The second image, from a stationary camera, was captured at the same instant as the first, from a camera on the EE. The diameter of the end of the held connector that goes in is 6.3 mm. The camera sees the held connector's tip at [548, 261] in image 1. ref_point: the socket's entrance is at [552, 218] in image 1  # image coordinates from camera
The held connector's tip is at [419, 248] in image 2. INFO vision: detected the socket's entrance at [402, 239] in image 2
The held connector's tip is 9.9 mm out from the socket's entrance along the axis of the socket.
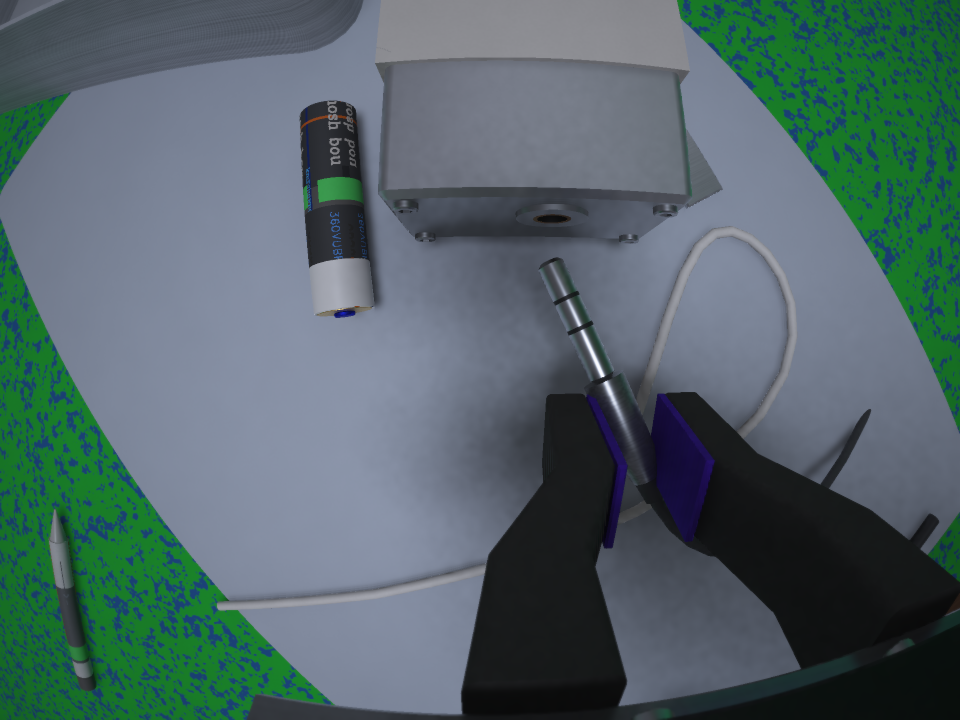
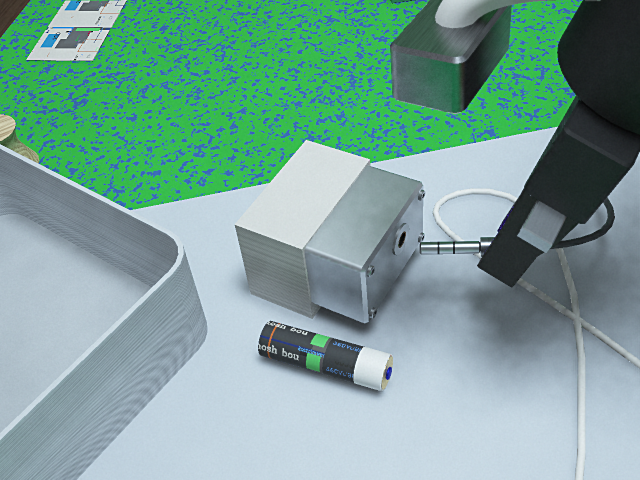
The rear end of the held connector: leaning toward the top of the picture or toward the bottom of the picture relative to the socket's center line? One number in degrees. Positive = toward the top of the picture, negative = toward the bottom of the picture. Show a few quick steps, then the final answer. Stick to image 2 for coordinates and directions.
Leading end at [419, 248]
30 mm back along its center line: [480, 247]
If it were straight, that would be at [475, 267]
The difference has a component of 21.1 px toward the top of the picture
At about 2.05 px/mm, that's 21.1 / 2.05 = 10.3 mm
Its rear end leans asin(10.3 / 30) = 20° that way, so its leading end points toward the bottom of the picture
So: 20

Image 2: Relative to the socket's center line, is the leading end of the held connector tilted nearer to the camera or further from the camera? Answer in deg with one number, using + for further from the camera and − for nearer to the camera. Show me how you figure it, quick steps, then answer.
If it were straight, the held connector would be seen about 74° from end-on
It's seen about 89° from end-on
Its rear end leans 89 - 74 = 15° further from the camera, so its leading end points nearer to the camera
So: -15
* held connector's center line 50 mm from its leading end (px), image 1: [636, 455]
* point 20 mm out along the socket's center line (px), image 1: [553, 304]
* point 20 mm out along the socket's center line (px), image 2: [438, 252]
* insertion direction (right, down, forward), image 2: [-0.87, -0.31, 0.39]
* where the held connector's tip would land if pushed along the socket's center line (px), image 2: [401, 242]
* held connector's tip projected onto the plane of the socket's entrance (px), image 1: [548, 219]
